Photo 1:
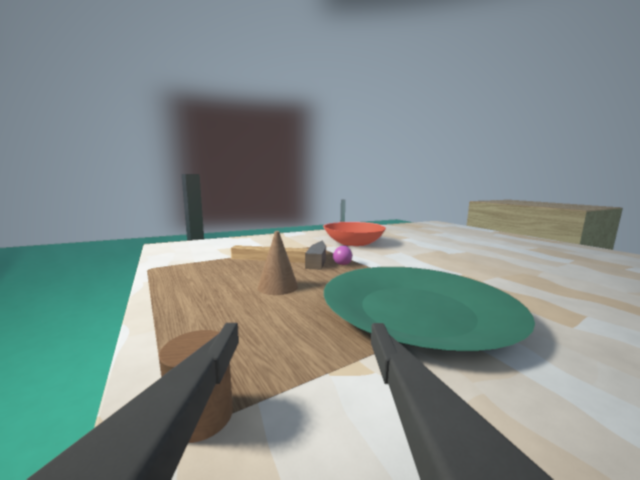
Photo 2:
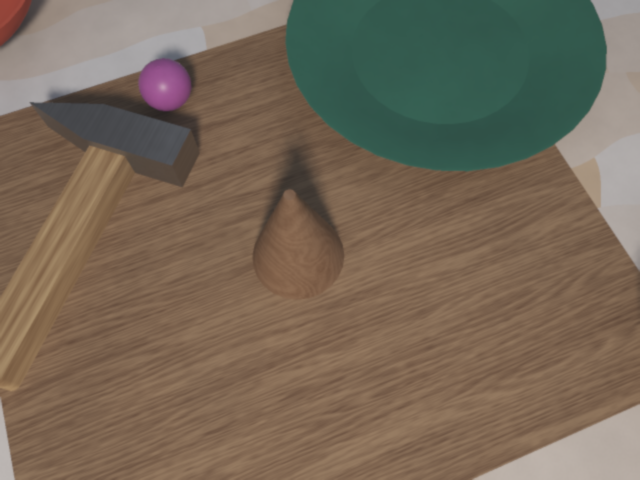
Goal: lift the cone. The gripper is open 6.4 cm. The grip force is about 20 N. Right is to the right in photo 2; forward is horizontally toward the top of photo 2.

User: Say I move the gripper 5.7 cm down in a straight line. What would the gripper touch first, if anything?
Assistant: Nothing
